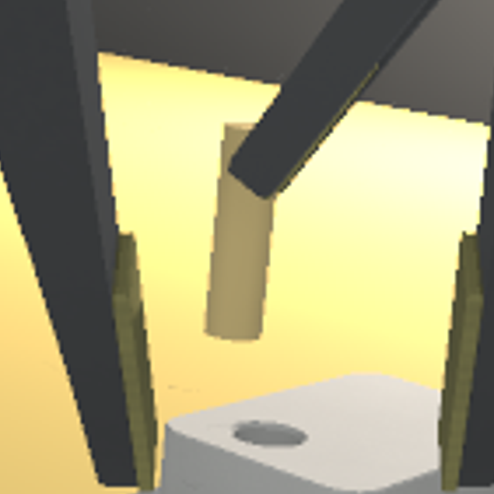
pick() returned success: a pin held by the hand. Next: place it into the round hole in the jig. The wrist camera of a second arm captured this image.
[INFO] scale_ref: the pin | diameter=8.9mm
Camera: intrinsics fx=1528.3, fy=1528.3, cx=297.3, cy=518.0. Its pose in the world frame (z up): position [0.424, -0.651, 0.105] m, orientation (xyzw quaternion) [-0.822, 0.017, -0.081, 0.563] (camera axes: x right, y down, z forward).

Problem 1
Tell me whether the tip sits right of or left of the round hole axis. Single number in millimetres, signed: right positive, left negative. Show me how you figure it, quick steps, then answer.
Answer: Tip at (232, 333), round hole at (267, 433)
Gap along the axis ≈ 13.3 mm
Pushed straight in, it lands at (224, 416)
Its miss has a component of 45.2 px left
Scale that way ≈ 6.44 px/mm
Offset = 45.2 / 6.44 = 7.0 mm
So: -7.0
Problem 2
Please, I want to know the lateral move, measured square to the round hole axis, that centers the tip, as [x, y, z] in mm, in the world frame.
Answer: [6.2, -7.5, 0.0]
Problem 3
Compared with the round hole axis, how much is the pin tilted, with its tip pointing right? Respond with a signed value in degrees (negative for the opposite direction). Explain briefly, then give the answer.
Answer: Tip at (232, 333)
30 mm back along its center line: (252, 135)
If it were straight, that would be at (252, 136)
The difference has a component of 0.5 px left
At about 6.79 px/mm, that's 0.5 / 6.79 = 0.1 mm
Its top leans asin(0.1 / 30) = 0° that way
So: 0
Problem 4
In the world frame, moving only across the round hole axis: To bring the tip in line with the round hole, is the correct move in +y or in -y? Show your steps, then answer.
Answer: Move right ≈ 7.0 mm, along [0.99, -0.12, 0.00]
Move away from the camera ≈ -6.8 mm, along [0.12, 0.99, 0.00]
y: 7.0 × -0.12 + -6.8 × 0.99 = -7.6 mm
So: -y
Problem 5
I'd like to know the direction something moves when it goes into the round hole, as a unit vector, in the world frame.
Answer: [0.00, 0.00, -1.00]
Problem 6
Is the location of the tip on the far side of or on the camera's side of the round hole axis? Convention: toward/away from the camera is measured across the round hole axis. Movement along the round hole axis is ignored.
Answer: Far side
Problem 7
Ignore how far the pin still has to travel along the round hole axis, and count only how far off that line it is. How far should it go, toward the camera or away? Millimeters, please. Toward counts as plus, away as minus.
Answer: +6.8 mm
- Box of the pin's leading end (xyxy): [203, 326, 261, 341]
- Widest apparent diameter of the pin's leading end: 58 px
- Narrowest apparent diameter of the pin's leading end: 14 px
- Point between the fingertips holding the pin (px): (252, 184)
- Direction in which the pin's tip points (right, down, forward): [-0.11, 0.93, 0.35]
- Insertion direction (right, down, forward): [-0.11, 0.93, 0.35]
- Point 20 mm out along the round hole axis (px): (282, 306)
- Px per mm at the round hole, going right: 6.5
